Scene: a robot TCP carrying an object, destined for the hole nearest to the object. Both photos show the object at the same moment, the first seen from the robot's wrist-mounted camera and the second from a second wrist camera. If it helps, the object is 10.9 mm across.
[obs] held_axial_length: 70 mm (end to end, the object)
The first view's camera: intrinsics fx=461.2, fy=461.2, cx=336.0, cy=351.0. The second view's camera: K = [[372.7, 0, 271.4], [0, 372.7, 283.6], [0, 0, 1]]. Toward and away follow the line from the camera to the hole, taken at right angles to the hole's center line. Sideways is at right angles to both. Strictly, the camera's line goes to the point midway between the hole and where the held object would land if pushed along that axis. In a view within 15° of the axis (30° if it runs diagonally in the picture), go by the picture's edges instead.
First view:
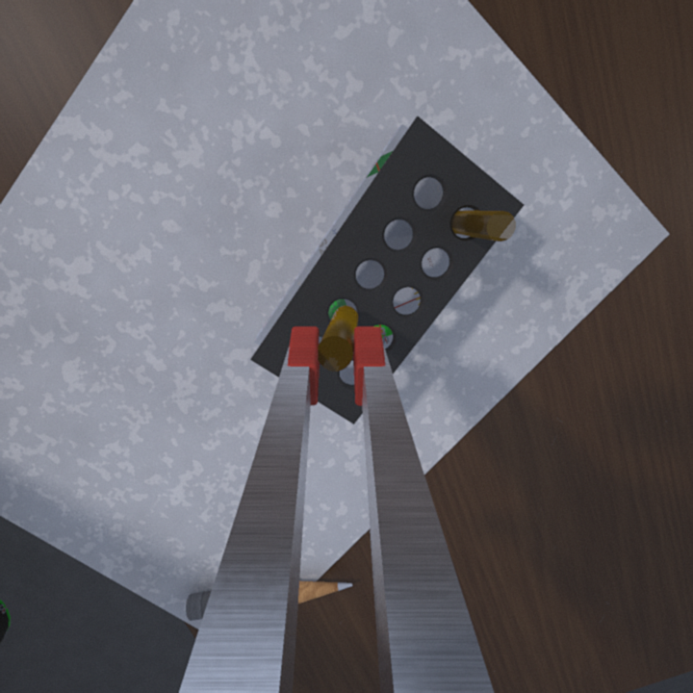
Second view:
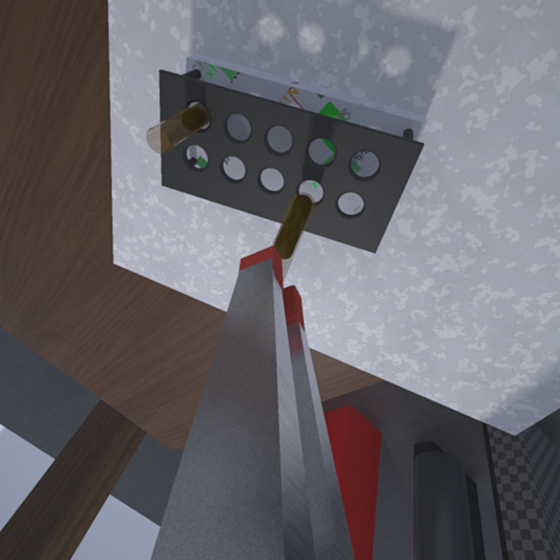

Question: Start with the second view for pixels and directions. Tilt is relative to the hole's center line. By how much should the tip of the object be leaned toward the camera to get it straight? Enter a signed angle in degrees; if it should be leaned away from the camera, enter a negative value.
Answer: -8.0°

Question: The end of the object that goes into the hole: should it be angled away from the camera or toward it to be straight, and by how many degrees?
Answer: Away from the camera, 8.0°
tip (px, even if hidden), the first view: (346, 317)
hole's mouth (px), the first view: (342, 313)
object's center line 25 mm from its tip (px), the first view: (343, 327)
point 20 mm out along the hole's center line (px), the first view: (346, 323)
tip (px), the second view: (304, 200)
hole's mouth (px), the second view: (310, 193)
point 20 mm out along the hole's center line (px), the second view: (301, 210)
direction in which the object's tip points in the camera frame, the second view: [0.30, -0.70, 0.65]
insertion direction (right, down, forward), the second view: [0.29, -0.60, 0.75]
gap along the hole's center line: 10.4 mm
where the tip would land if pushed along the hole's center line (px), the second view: (308, 192)
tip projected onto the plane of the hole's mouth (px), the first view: (344, 312)

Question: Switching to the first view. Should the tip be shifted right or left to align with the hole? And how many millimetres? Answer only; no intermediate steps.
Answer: left, 0.7 mm

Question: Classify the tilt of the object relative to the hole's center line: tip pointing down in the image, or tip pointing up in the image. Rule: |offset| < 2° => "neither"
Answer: down

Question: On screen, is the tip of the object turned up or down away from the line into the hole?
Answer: down

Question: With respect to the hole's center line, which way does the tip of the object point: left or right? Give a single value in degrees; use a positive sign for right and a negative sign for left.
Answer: 7.1
